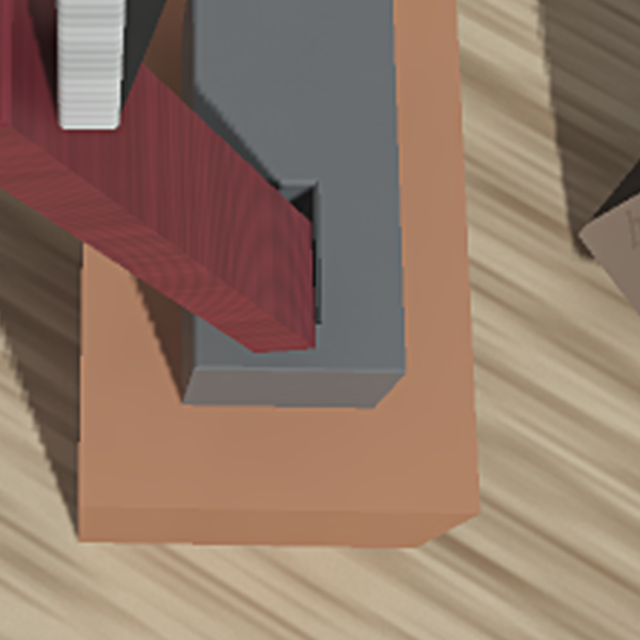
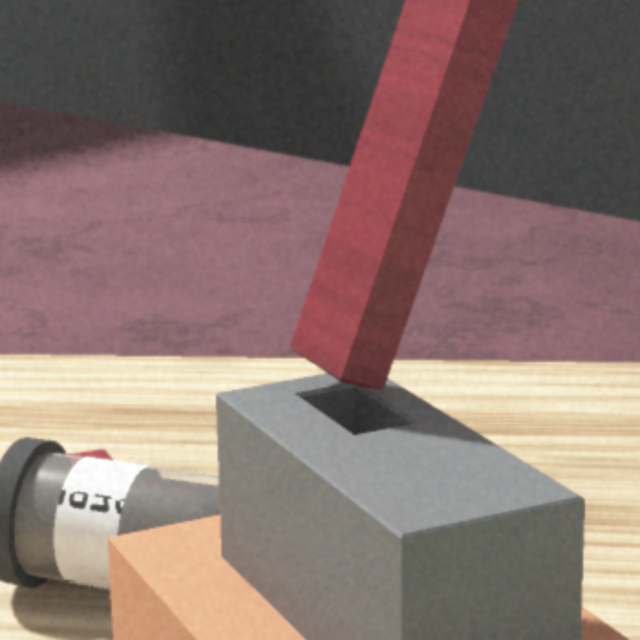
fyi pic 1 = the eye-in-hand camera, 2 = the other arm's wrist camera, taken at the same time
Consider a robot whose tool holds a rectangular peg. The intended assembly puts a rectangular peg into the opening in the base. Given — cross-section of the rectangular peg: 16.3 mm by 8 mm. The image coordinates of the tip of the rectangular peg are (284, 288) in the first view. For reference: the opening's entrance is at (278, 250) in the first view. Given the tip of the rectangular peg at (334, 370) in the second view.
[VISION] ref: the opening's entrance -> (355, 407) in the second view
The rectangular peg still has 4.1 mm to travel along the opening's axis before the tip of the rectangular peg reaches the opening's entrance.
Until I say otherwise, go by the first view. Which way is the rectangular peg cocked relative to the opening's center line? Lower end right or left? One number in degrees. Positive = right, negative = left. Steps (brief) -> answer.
Lower end at (284, 288)
50 mm back along its center line: (155, 186)
If it were straight, that would be at (334, 182)
The difference has a component of 176.0 px left
At about 9.62 px/mm, that's 176.0 / 9.62 = 18.3 mm
Its rear end leans asin(18.3 / 50) = 21° that way, so its lower end points right
So: 21
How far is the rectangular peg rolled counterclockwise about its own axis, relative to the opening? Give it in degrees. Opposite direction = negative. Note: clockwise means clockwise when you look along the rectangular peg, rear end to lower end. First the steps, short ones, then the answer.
Across its lower end, its midline runs from (282, 231) to (286, 347)
Matched to the opening, that would run from (283, 231) to (285, 347)
So it's rolled about 1° counterclockwise
So: 1
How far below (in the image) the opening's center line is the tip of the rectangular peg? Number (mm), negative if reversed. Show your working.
Lower end at (284, 288), opening at (278, 250)
Gap along the axis ≈ 4.1 mm
Pushed straight in, it lands at (281, 295)
Its miss has a component of 45.5 px down in the image
Scale that way ≈ 7.5 px/mm
Offset = 45.5 / 7.5 = 6.1 mm
So: 6.1
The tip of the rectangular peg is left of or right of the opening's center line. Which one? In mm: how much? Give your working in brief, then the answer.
Lower end at (284, 288), opening at (278, 250)
Gap along the axis ≈ 4.1 mm
Pushed straight in, it lands at (281, 295)
Its miss has a component of 1.1 px right
Scale that way ≈ 7.67 px/mm
Offset = 1.1 / 7.67 = 0.1 mm
So: 0.1 mm right
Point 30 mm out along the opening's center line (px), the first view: (304, 188)
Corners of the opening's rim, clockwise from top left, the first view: (240, 182), (314, 184), (317, 319), (241, 317)
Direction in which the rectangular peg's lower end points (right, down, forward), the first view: [0.37, 0.29, 0.88]
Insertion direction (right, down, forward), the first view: [0.00, 0.31, 0.95]
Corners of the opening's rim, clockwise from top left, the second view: (299, 393), (355, 383), (414, 421), (355, 433)
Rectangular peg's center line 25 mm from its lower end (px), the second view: (386, 218)
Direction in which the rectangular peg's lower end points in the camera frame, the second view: [-0.29, 0.94, 0.16]
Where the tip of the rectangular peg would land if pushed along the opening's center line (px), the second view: (335, 394)
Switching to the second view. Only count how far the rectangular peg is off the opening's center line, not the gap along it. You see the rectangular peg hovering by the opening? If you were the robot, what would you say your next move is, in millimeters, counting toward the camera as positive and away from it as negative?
+5.2 mm
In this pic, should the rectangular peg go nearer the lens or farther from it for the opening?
Nearer
